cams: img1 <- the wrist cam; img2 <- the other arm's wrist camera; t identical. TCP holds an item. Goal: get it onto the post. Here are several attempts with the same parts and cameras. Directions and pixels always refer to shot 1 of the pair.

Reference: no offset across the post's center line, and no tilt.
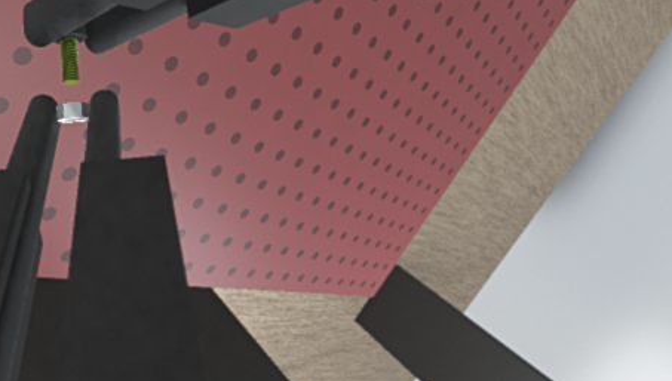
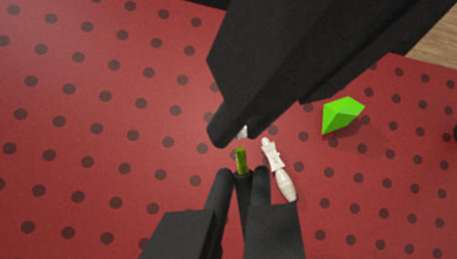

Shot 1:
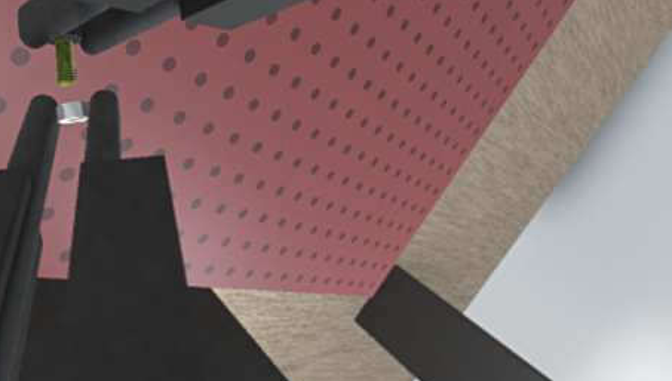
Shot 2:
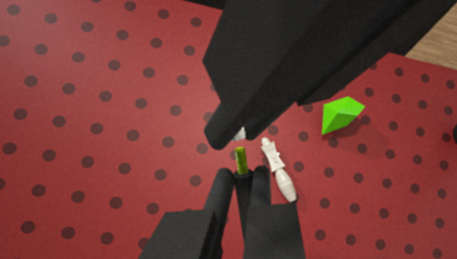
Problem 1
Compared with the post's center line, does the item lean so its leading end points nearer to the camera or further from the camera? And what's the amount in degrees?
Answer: further, 1°
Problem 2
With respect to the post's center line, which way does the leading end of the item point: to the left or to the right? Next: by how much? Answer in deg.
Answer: left, 4°
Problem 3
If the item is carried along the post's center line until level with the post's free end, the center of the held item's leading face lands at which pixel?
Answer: [71, 83]

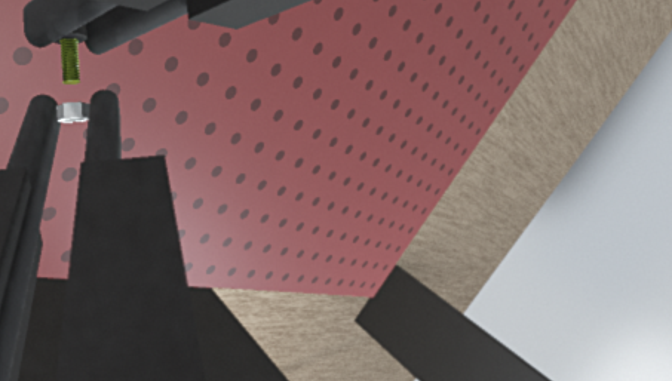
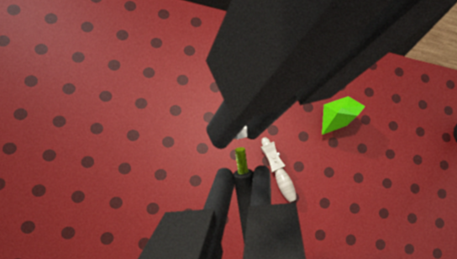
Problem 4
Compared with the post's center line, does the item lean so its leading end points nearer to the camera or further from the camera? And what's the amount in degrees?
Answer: 0°
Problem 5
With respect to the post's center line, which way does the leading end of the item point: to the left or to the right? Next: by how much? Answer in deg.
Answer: 0°
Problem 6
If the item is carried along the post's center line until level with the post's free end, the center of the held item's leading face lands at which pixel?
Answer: [71, 82]
